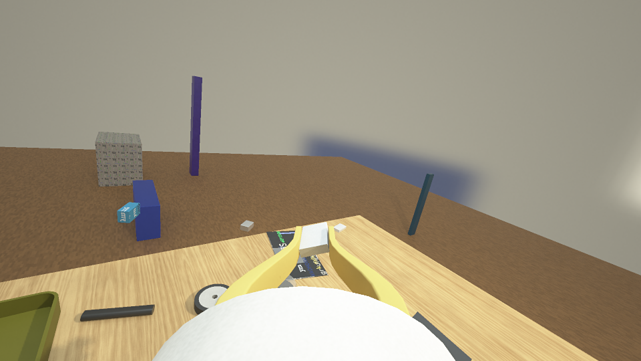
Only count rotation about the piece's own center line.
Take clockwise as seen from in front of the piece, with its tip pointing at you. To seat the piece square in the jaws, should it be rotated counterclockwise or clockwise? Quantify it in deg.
counterclockwise, 13°
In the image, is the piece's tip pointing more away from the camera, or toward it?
away
